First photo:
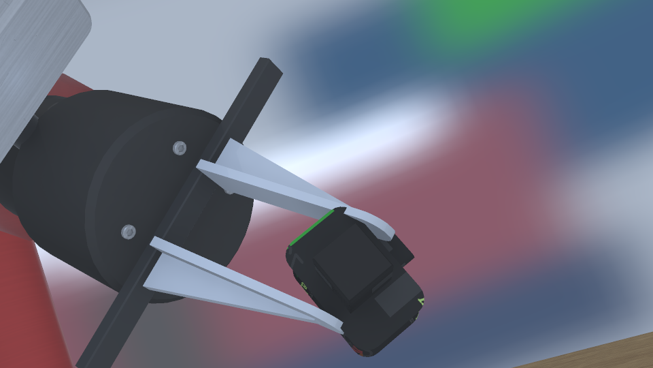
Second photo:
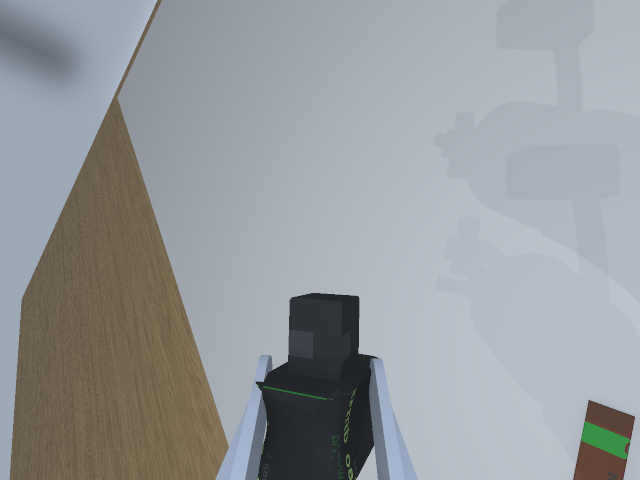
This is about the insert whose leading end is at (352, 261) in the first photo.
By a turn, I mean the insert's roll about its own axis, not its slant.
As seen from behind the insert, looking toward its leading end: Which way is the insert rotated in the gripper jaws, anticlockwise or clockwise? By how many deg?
Anticlockwise, 22.8°
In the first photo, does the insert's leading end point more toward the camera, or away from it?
Toward
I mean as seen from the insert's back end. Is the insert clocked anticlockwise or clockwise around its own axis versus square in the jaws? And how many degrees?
Anticlockwise, 22.8°
